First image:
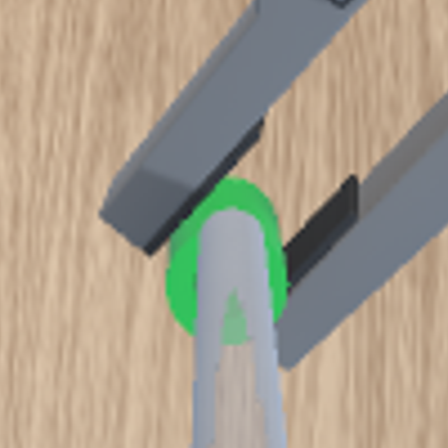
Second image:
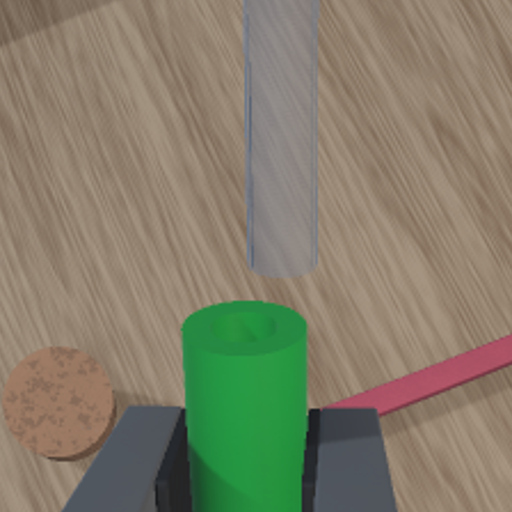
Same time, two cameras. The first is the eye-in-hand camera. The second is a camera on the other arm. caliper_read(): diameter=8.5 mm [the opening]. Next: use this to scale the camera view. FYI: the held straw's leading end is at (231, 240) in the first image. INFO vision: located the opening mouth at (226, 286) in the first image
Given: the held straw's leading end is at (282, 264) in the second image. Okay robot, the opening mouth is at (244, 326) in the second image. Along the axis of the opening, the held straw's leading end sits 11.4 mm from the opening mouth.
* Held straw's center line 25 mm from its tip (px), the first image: (233, 292)
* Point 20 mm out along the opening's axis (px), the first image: (228, 329)
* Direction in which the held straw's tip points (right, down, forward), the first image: [0.00, -0.26, 0.97]
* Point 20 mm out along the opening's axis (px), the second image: (240, 172)
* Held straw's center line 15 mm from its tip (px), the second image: (281, 136)
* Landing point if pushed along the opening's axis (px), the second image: (283, 353)
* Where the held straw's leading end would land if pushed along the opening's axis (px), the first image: (230, 220)
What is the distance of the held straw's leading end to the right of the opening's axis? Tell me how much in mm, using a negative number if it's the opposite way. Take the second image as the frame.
4.7
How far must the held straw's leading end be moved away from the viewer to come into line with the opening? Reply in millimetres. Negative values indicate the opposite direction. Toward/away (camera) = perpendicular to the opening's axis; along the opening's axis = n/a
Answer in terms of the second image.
7.3
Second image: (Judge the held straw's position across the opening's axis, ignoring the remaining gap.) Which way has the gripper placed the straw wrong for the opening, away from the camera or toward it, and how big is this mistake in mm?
Toward the camera, 7.3 mm.
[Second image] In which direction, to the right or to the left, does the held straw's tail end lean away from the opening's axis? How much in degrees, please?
0°
